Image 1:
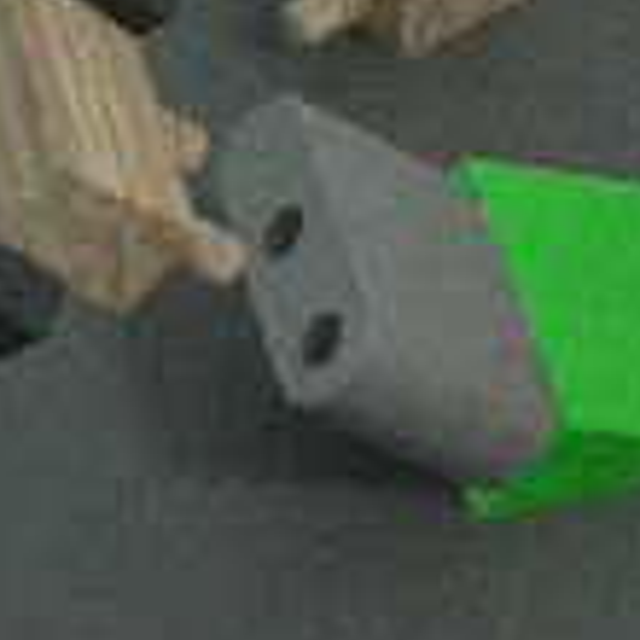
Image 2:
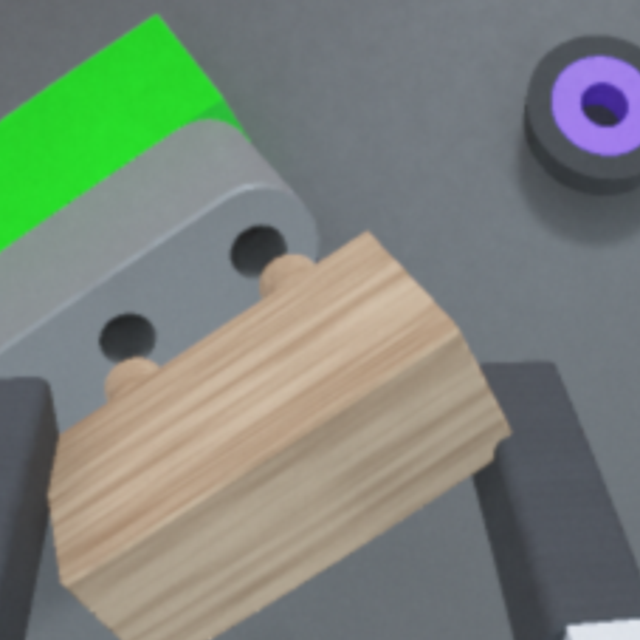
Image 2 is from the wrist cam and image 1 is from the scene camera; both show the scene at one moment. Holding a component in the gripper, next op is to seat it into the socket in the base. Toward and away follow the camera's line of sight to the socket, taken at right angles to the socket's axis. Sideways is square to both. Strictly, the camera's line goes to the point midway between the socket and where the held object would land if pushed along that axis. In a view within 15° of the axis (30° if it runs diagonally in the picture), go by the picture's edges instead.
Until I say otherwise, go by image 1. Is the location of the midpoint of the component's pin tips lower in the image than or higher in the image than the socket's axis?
Higher
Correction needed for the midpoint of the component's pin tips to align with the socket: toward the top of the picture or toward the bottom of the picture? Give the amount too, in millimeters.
Down, 4.3 mm
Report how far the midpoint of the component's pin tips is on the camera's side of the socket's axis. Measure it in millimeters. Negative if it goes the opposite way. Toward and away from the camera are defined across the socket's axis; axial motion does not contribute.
3.6
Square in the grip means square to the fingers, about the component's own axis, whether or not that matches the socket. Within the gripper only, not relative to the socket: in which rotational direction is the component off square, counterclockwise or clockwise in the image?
Counterclockwise
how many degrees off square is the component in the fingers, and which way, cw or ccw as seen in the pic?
29° ccw
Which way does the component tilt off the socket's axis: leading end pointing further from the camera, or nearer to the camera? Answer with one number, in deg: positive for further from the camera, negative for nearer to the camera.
0
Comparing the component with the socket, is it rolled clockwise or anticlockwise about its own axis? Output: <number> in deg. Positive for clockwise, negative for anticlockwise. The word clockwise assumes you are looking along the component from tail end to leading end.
0
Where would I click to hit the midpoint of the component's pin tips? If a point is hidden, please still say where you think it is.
(209, 207)
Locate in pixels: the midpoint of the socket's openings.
(301, 285)
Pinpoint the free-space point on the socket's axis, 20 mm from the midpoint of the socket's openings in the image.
(197, 235)
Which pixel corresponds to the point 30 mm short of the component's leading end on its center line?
(44, 126)
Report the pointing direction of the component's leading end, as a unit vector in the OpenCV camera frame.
[0.70, 0.34, 0.63]
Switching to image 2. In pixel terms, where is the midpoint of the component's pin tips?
(211, 333)
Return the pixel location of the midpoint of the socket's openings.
(192, 296)
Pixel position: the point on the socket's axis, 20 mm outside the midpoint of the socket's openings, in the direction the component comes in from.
(222, 357)
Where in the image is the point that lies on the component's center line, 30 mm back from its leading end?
(272, 462)
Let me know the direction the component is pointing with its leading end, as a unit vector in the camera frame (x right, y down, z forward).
[-0.24, -0.48, 0.84]
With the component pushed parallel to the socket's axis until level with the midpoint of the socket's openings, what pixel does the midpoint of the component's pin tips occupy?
(178, 265)
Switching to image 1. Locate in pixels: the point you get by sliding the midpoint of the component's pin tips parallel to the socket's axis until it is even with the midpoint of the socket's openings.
(327, 265)
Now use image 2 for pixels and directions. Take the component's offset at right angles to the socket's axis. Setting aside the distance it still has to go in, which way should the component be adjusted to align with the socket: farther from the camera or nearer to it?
Farther
